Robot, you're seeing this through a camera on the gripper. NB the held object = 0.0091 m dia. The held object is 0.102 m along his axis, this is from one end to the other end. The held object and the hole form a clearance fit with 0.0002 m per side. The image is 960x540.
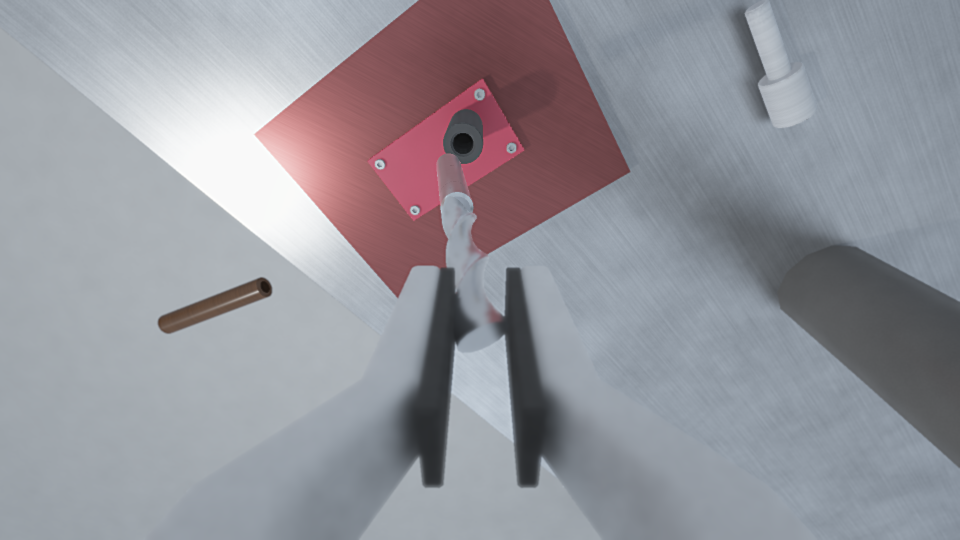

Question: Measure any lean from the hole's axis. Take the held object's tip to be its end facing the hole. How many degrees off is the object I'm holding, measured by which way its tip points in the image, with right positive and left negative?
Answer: -7°

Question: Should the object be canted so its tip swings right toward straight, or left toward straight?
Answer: Right

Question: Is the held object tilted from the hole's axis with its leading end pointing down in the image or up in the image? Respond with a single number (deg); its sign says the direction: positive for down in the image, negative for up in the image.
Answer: -1
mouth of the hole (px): (463, 144)
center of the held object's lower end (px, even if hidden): (448, 165)
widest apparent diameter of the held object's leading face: 20 px
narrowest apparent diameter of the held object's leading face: 19 px
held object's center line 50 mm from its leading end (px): (458, 214)
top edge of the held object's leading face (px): (448, 155)
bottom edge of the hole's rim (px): (463, 154)
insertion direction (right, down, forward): [0.00, -0.48, 0.88]
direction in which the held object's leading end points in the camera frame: [-0.12, -0.48, 0.87]

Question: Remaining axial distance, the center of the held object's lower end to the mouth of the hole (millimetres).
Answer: Hard to tell from nearly end-on: roughly 34 to 54 mm. A look from the side would help.
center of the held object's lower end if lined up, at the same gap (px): (459, 165)
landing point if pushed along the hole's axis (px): (454, 144)
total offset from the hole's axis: 4.1 mm
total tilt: 7°
